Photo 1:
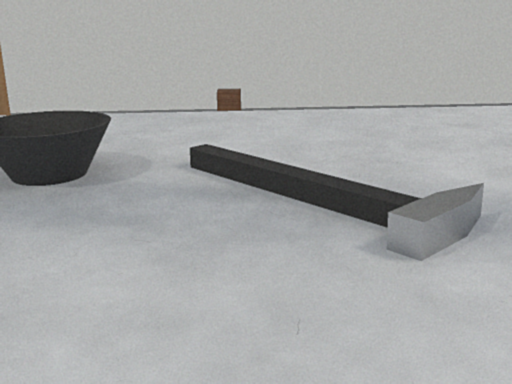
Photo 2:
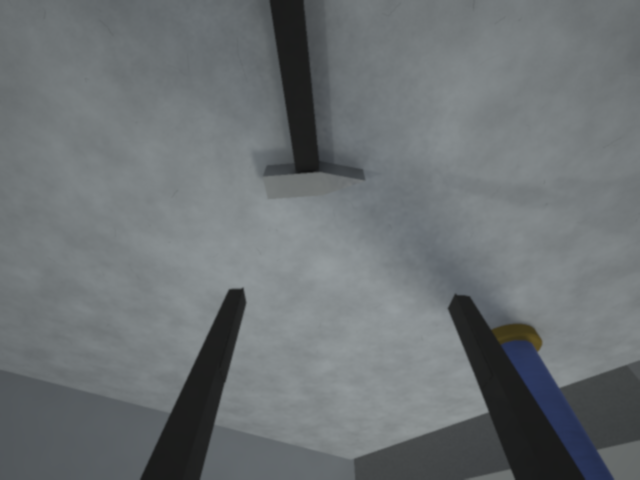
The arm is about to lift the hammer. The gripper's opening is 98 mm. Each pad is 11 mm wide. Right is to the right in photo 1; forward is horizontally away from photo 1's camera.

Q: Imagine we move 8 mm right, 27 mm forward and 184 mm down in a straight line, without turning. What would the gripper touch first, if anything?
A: The hammer
